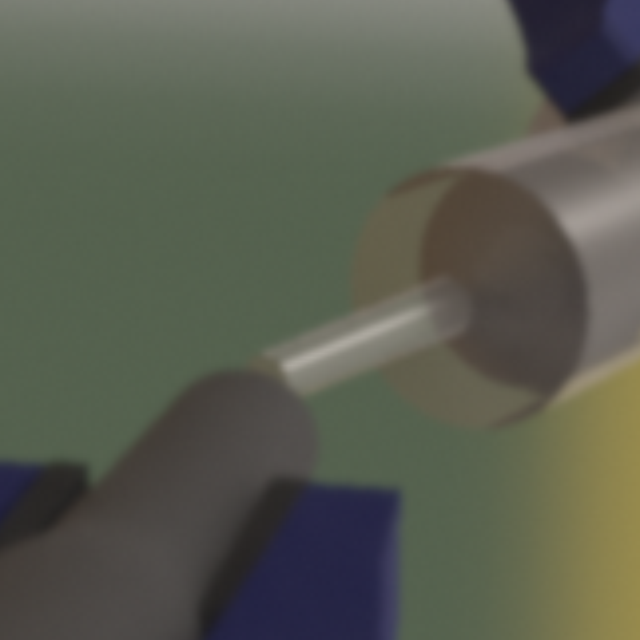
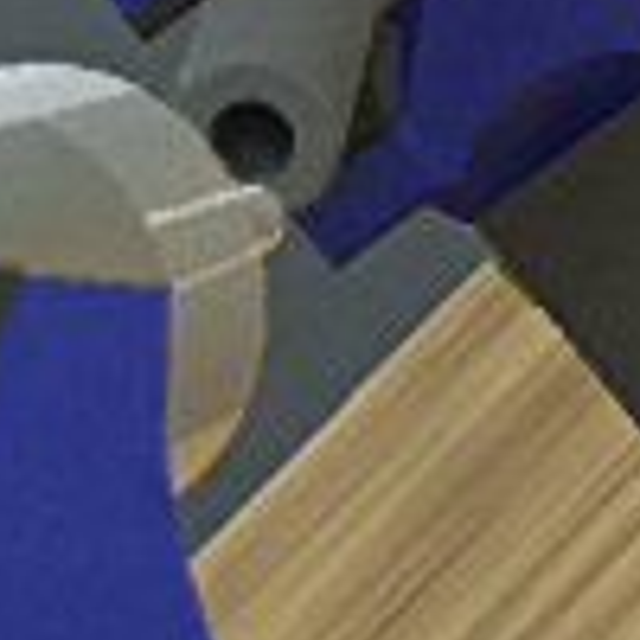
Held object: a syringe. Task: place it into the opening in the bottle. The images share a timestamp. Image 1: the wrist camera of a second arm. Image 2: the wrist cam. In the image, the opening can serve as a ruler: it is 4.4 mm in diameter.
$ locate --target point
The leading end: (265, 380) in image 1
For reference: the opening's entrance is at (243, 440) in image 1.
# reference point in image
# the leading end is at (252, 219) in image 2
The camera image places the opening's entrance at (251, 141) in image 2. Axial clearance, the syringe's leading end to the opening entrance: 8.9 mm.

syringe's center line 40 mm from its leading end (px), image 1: (566, 257)
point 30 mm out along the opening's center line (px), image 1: (354, 300)
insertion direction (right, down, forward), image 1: [0.00, 0.19, -0.98]
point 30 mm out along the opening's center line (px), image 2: (166, 411)
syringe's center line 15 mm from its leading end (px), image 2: (135, 264)
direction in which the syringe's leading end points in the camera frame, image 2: [0.26, 0.02, 0.97]
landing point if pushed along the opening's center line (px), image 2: (274, 147)
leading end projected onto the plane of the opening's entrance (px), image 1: (226, 427)

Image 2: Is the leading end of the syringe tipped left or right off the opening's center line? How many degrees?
right, 17°

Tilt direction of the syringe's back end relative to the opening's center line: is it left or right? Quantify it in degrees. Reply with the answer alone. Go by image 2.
left, 17°

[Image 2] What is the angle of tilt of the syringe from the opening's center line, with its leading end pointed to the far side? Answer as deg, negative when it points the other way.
11

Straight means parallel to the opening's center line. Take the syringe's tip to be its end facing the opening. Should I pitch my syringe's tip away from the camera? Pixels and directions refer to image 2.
No.
